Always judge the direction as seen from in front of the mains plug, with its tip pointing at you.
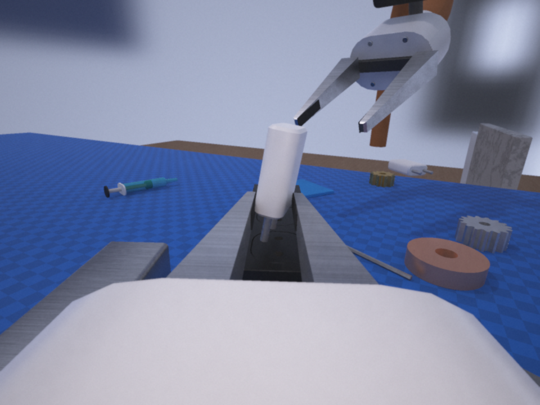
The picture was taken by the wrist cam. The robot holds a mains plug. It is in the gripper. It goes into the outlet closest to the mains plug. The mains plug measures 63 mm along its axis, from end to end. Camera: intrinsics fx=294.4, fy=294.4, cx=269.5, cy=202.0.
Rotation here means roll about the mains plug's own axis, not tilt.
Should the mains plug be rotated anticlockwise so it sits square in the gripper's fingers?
no

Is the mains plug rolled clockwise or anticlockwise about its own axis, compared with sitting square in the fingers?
anticlockwise

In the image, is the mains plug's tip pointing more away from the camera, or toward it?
away
